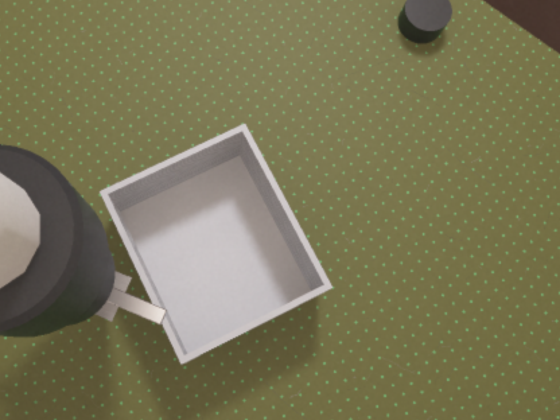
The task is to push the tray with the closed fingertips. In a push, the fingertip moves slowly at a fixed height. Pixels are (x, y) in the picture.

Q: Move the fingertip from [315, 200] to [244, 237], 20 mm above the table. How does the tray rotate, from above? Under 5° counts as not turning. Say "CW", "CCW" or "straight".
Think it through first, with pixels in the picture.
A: In the picture, it goes mostly left.
The center of mass is at [214, 247].
The push's line passes through the center of mass.
Pushing left, through the center of mass, slides it with almost no turn.
Answer: straight
